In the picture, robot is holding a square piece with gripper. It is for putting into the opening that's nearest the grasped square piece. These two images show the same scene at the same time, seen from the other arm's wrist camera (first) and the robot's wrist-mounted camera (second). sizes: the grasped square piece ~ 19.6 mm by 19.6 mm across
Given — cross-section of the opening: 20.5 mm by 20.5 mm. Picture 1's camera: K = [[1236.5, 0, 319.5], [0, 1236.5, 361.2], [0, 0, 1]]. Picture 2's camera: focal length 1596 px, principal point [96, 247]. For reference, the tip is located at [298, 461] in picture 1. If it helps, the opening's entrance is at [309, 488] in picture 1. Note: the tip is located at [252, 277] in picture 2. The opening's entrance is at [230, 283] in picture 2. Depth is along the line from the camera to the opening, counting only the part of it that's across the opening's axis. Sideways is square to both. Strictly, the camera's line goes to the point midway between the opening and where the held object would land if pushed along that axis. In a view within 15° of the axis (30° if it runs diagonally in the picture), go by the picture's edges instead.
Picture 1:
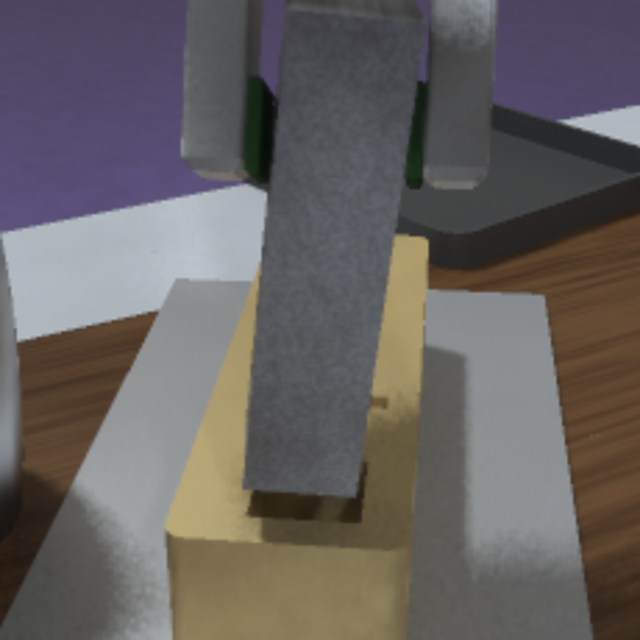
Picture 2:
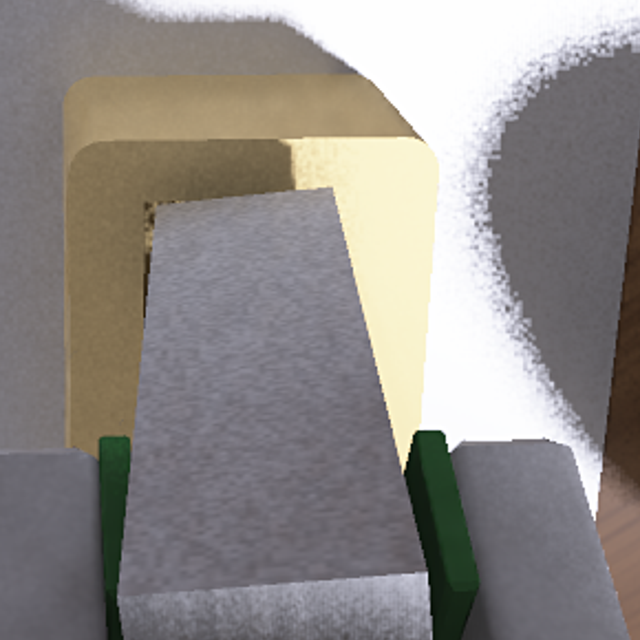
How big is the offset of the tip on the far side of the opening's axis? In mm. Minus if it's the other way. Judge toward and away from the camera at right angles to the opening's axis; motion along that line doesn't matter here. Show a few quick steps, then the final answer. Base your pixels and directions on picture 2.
Picture 2: tip at [252, 277], opening at [230, 283]
Picture 1: tip at [298, 461], opening at [309, 488]
Let g be the gap along the axis, d the offset away from picture 2's camera, and s the offset to the right in picture 2
s ≈ 2.6 mm
In picture 2 it looks 0.3 mm out along the axis: 0.37 g + 0.93 d - 0.02 s = 0.3
In picture 1 it looks 4.6 mm out along the axis: 0.83 g + 0.54 d - 0.13 s = 4.6
Solving: g = 7.7 mm, d = -2.7 mm
Final answer: -2.7

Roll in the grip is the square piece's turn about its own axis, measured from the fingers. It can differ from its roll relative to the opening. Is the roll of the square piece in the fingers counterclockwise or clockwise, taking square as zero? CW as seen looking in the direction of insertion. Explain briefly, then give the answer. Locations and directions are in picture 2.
Across its tip, its midline runs from [166, 286] to [339, 269]
Square in the fingers, that would run from [166, 276] to [340, 279]
So it's rolled about 8° counterclockwise
Final answer: Counterclockwise

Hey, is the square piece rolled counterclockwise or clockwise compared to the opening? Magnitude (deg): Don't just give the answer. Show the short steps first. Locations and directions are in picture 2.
Across its tip, its midline runs from [166, 286] to [339, 269]
Matched to the opening, that would run from [166, 276] to [340, 279]
So it's rolled about 8° counterclockwise
Final answer: Counterclockwise, 8°

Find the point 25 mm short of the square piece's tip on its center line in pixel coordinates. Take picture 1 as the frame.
[313, 338]

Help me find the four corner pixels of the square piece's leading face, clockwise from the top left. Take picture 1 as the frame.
[245, 428], [350, 437], [355, 497], [242, 489]

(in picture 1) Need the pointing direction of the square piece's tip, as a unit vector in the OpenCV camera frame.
[-0.11, 0.87, 0.47]

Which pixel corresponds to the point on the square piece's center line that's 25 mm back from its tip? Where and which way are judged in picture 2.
[259, 366]

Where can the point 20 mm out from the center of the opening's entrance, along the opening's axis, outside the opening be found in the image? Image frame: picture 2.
[252, 349]

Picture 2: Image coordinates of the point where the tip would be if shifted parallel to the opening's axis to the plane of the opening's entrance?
[244, 254]

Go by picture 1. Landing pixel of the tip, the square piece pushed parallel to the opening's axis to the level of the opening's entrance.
[298, 498]
